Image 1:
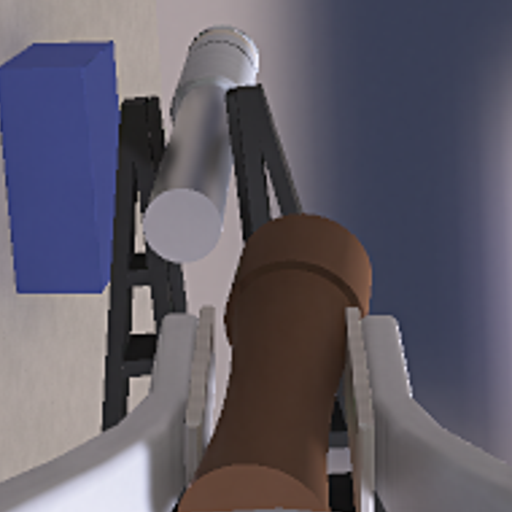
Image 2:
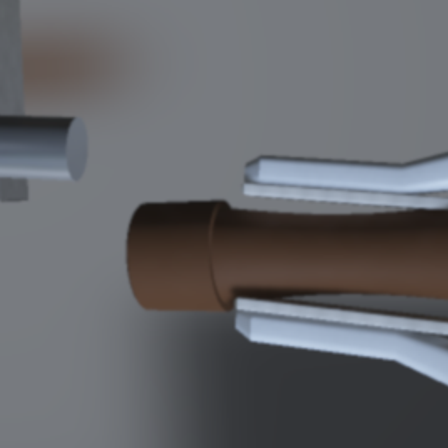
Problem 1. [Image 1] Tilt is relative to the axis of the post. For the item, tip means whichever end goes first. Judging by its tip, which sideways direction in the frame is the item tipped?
Right

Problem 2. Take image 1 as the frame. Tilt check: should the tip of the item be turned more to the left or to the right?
left

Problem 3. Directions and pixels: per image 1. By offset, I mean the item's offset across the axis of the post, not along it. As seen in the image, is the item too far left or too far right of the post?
Too far right

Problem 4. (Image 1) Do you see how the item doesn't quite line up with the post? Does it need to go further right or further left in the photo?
It needs to go further left.

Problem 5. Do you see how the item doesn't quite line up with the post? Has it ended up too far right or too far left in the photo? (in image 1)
It's ended up too far right.

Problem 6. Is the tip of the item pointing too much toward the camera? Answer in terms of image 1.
Yes

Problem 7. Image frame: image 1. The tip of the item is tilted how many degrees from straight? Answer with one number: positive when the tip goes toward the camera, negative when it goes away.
+6°

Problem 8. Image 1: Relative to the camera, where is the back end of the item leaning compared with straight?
Away from the camera
